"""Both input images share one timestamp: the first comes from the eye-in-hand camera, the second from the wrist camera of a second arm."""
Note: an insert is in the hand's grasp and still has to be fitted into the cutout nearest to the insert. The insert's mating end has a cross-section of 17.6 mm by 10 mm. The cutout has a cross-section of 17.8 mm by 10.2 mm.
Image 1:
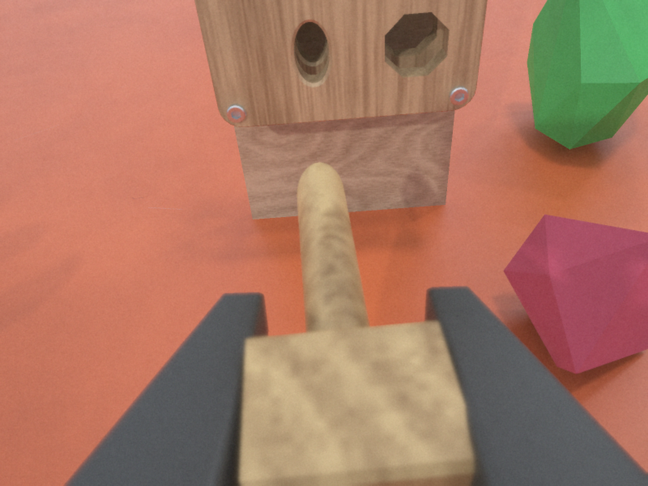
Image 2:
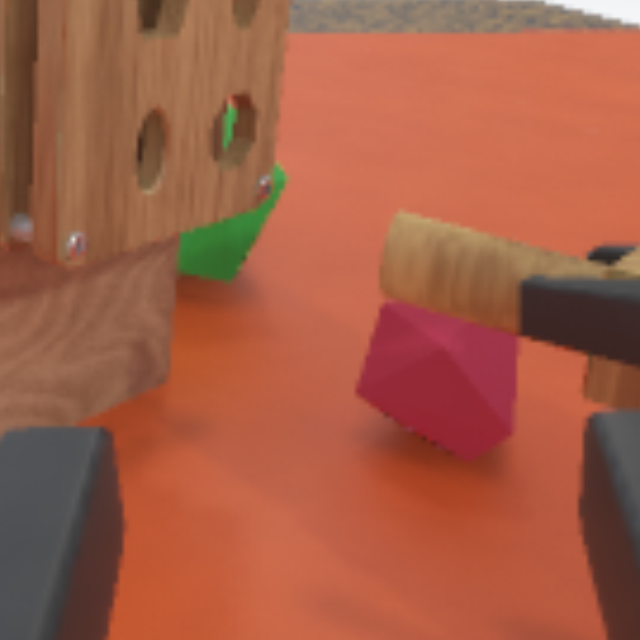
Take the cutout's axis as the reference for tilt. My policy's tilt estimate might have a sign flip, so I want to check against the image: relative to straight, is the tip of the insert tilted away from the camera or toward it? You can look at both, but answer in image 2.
The tip is tilted toward the camera.

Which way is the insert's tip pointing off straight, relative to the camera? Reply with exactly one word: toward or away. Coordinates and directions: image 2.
toward

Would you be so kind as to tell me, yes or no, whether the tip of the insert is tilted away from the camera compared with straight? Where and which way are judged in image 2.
No

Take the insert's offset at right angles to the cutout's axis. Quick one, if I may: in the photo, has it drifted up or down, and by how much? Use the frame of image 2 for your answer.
Down, 6.8 mm

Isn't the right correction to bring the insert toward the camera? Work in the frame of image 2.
Yes
